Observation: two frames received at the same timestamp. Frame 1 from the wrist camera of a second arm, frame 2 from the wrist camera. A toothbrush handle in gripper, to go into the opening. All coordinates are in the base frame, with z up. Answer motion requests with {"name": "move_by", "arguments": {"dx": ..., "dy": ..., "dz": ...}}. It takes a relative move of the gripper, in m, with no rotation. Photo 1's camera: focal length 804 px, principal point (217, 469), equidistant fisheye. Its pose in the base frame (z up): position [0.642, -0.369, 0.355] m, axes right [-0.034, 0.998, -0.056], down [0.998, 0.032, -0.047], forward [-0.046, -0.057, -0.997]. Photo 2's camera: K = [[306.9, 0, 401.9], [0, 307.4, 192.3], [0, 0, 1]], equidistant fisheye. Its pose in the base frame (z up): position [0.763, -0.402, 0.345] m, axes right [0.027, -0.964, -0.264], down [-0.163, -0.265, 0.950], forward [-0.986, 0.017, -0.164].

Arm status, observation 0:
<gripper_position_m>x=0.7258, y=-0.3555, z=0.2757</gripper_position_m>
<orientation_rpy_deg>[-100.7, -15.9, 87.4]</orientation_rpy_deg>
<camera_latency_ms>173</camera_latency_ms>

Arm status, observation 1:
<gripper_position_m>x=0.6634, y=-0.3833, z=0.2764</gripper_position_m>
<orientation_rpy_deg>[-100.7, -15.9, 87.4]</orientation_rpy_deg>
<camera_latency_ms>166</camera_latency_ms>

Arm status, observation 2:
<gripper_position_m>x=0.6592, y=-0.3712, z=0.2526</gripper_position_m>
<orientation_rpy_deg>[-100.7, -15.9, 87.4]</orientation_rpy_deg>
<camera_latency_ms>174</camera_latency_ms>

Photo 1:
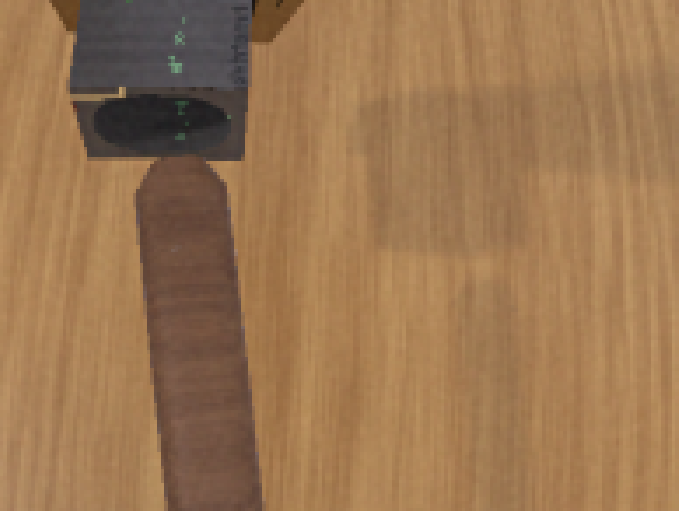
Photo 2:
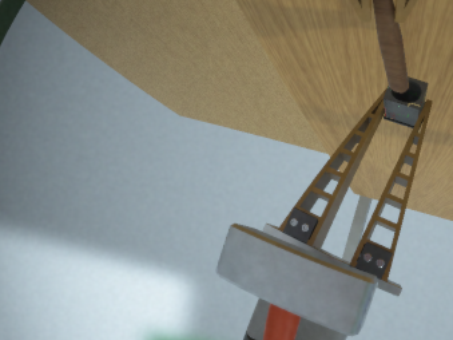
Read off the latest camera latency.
174 ms

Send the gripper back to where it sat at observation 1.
{"name": "move_by", "arguments": {"dx": 0.0042, "dy": -0.0121, "dz": 0.0238}}

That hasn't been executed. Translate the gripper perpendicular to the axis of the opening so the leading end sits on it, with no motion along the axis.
{"name": "move_by", "arguments": {"dx": 0.0003, "dy": -0.0032, "dz": -0.0038}}
